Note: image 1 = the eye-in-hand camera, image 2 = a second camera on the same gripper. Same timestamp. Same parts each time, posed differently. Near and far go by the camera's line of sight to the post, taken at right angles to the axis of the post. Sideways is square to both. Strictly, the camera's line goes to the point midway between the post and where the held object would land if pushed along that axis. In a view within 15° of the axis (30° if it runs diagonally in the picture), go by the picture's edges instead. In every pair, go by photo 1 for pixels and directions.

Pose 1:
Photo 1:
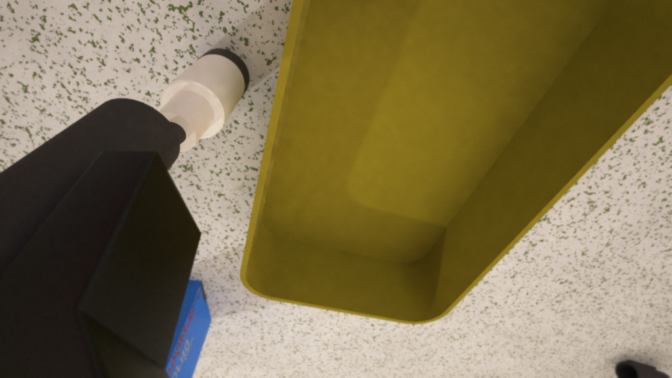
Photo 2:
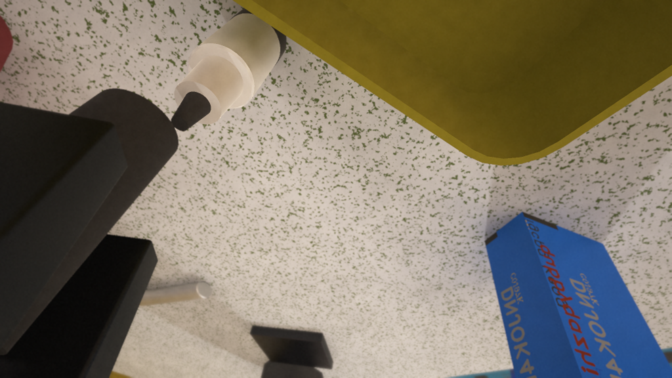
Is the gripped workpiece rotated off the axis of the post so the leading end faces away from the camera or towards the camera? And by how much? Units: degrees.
0°

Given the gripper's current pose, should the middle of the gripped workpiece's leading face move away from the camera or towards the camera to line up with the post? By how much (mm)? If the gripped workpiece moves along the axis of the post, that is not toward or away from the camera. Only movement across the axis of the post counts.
away, 4.5 mm

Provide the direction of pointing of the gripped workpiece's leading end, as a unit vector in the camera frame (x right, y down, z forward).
[0.01, -0.61, 0.79]

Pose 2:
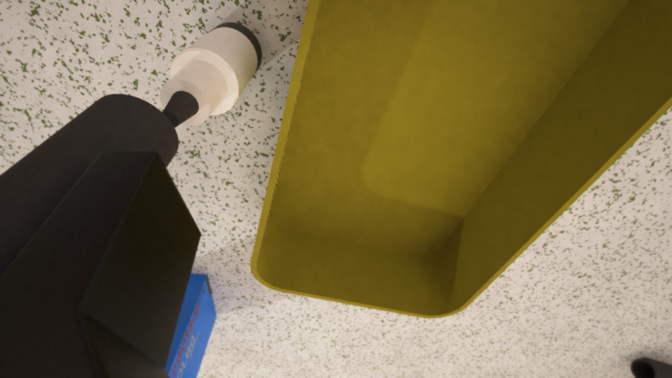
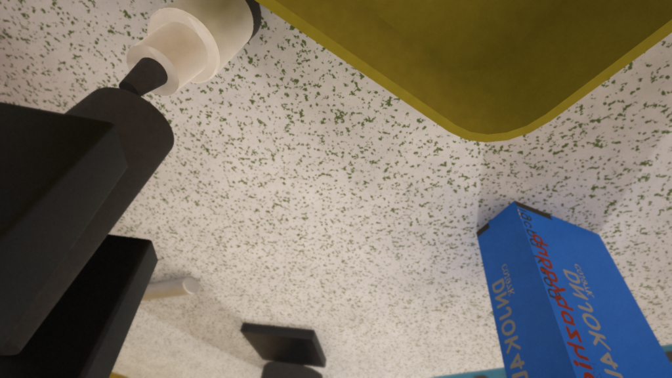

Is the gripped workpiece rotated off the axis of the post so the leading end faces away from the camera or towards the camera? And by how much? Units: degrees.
towards, 2°

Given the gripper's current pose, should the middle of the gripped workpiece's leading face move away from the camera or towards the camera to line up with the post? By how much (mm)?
towards, 5.9 mm

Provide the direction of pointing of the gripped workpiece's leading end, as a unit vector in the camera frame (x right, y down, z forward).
[0.01, -0.66, 0.75]
